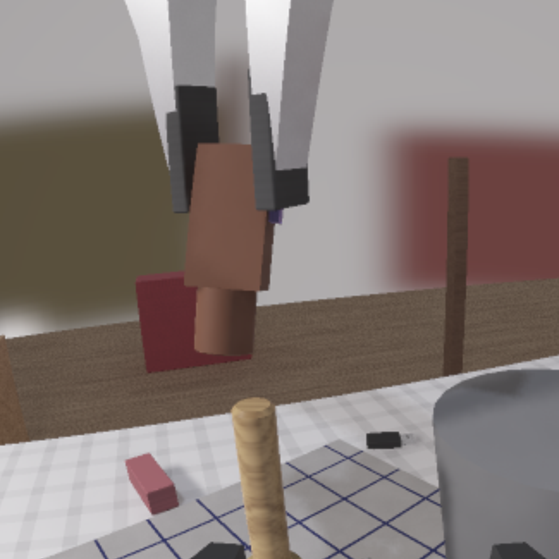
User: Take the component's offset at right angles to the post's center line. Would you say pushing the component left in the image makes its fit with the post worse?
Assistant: Yes
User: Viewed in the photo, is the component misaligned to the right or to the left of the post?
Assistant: Left
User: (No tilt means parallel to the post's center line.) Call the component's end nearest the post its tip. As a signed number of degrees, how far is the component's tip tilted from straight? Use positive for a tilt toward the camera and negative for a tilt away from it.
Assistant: +8.7°
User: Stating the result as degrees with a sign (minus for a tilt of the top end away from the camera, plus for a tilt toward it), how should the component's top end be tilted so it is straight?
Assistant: +8.7°
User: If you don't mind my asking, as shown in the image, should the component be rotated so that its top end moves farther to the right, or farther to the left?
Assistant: Its top end should move 8.3° farther to the left.
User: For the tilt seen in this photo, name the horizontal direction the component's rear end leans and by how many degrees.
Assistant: Right, 8.3°
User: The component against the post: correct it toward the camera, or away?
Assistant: toward the camera
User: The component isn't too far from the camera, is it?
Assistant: Yes, it is.
